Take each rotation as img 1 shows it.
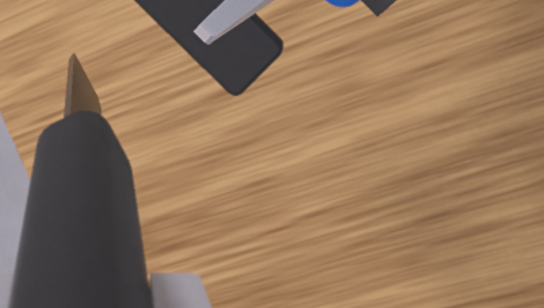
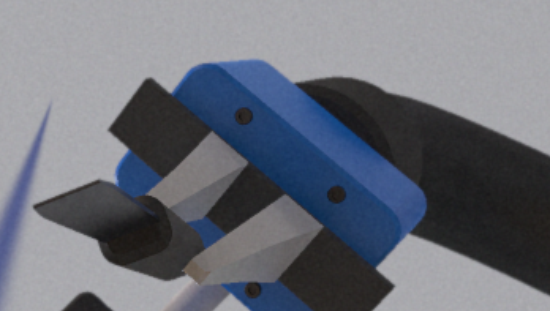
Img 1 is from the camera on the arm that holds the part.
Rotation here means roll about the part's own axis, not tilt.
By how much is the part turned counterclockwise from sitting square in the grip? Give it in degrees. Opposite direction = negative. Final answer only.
28
